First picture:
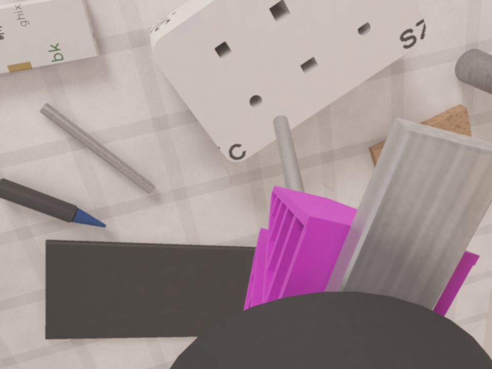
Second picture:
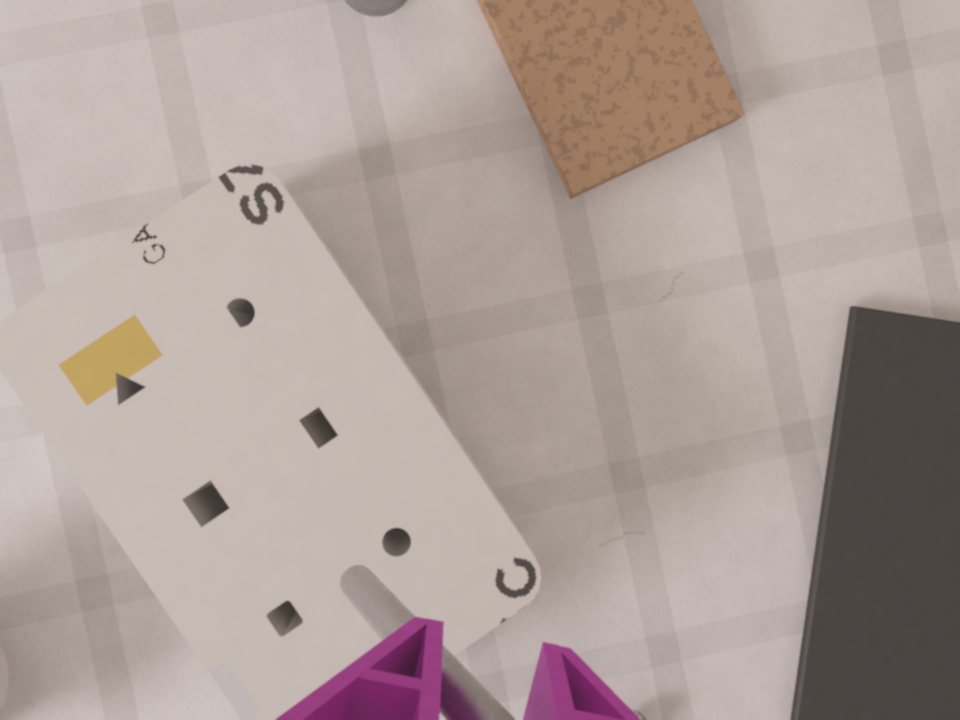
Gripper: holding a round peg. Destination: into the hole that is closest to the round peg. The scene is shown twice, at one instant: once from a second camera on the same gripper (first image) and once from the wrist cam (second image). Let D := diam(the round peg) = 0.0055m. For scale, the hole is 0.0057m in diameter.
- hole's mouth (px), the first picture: (255, 101)
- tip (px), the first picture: (280, 120)
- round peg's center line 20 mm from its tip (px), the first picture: (288, 159)
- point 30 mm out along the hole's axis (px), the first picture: (273, 127)
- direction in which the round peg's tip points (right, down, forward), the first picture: [-0.09, -0.75, 0.66]
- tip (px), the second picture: (356, 581)
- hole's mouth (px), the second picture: (396, 542)
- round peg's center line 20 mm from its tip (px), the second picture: (394, 623)
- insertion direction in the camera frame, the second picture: [-0.05, 0.00, 1.00]
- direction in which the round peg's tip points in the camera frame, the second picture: [-0.38, -0.09, 0.92]
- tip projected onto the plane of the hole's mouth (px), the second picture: (371, 540)
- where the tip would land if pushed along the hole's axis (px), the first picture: (257, 90)

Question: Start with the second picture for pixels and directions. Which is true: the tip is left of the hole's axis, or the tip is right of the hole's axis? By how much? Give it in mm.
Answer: 5.0 mm left

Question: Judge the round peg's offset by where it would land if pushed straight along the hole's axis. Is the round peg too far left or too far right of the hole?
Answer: left

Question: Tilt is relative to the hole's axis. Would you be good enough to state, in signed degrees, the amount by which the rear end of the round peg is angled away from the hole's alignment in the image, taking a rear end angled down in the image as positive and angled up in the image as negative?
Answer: +5°

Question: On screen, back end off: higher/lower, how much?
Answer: Lower, 5°

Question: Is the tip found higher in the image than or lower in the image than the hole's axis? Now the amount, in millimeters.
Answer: 0.4 mm higher

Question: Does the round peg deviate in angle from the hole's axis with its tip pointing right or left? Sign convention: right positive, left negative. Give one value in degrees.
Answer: -19
